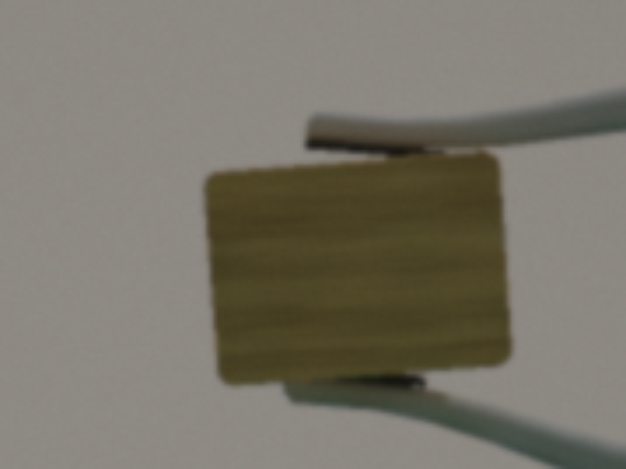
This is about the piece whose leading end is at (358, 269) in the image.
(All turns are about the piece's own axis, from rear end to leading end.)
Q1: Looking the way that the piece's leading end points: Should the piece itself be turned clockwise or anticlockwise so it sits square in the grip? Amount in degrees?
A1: 9 degrees anticlockwise
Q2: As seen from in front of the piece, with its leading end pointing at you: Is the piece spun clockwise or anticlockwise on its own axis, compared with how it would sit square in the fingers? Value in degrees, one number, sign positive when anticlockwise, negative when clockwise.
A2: 9
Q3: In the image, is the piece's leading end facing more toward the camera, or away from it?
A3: Toward
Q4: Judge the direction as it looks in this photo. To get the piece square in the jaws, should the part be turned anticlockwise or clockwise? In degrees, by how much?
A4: 9 degrees clockwise
